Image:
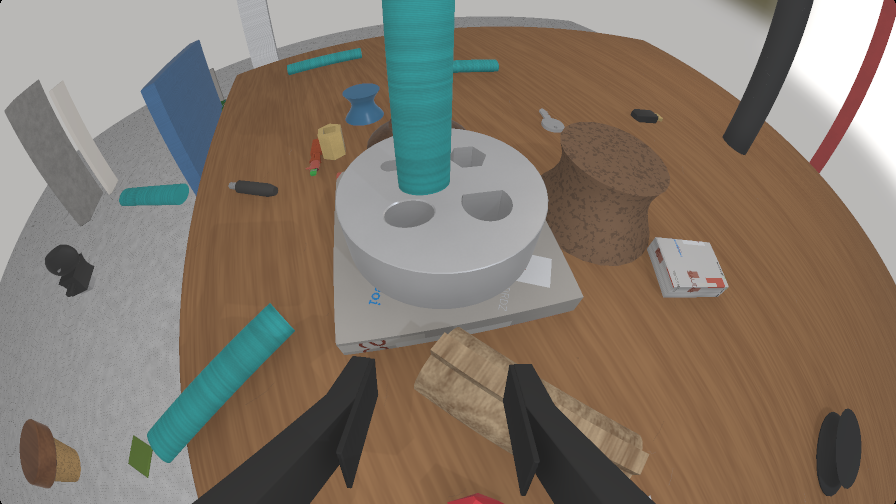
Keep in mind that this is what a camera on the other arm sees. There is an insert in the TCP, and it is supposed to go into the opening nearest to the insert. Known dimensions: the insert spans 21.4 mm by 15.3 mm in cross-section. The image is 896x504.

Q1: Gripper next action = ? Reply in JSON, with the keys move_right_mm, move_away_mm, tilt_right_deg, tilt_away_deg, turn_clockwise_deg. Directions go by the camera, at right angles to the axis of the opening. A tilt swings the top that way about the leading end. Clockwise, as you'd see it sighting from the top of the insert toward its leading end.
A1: {"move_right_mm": -7.3, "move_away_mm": -2.4, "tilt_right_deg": 0, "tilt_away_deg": -1, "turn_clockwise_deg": 1}
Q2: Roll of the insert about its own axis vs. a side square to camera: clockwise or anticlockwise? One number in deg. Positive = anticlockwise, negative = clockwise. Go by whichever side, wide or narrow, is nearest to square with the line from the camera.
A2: 9
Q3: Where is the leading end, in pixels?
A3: [424, 182]
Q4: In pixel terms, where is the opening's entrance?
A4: [409, 212]
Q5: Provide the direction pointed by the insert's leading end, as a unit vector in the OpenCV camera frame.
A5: [-0.02, 0.62, 0.79]
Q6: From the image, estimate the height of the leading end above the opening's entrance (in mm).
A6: 15
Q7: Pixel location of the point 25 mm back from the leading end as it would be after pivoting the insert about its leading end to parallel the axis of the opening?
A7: [422, 131]
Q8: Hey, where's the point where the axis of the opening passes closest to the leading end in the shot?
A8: [406, 187]
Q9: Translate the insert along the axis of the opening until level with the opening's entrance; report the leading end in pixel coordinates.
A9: [425, 207]
